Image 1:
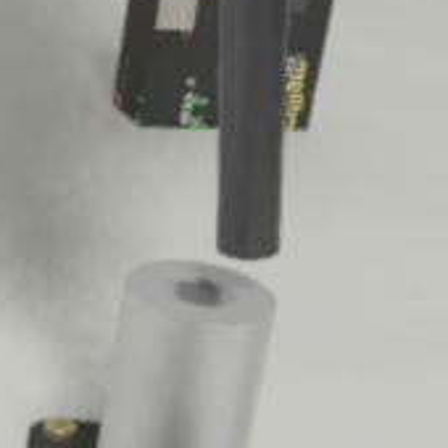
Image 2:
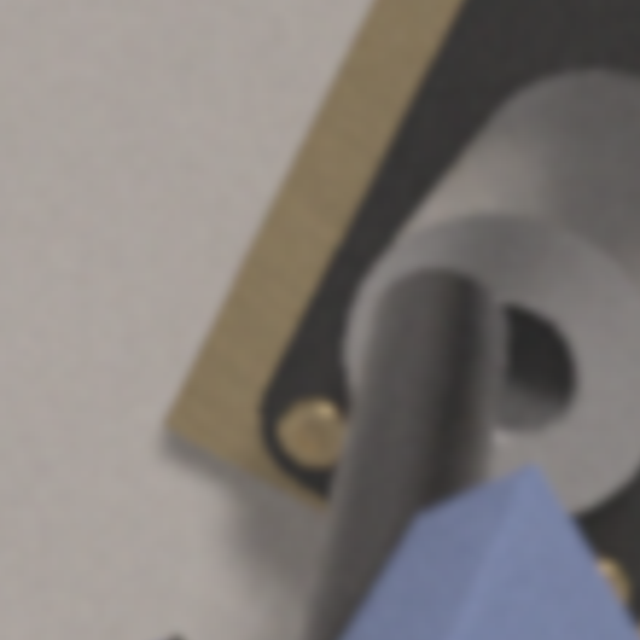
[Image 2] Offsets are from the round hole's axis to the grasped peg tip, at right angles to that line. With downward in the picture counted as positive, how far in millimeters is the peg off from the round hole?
-5.7 mm
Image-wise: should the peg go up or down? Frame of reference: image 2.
Down
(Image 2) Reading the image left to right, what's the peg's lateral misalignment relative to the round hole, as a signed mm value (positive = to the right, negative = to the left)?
-2.4 mm
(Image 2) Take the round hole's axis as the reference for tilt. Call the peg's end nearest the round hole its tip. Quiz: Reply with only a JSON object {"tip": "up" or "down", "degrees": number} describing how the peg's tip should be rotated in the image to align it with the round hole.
{"tip": "down", "degrees": 4}
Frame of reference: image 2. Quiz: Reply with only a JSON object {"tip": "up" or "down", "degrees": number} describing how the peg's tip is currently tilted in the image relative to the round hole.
{"tip": "up", "degrees": 4}
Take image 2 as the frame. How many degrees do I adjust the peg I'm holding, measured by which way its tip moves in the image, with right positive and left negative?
8°
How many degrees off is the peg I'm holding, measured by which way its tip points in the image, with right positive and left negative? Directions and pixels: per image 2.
-8°
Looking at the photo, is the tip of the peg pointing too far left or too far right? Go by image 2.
It's pointing too far left.
